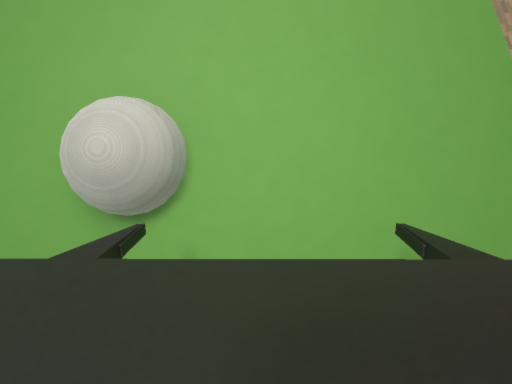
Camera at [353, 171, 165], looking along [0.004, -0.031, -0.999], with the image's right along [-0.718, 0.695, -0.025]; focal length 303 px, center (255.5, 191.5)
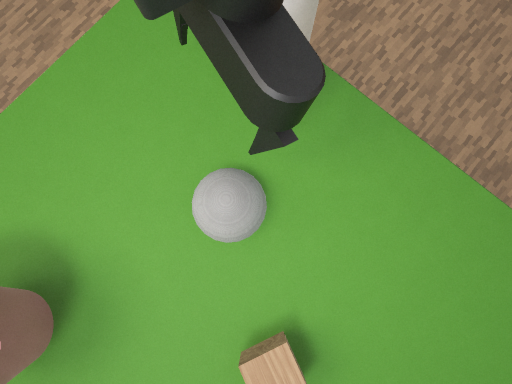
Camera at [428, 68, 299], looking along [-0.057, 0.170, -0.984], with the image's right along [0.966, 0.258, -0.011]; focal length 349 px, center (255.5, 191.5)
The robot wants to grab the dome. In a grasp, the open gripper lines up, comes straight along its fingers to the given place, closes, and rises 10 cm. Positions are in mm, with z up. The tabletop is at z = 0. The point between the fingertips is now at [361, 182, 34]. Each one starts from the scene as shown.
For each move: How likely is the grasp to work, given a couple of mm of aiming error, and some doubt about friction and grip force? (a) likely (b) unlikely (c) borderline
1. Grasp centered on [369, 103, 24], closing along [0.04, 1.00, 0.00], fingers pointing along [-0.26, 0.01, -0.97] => b
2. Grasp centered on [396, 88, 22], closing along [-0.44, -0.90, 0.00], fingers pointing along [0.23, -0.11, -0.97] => b
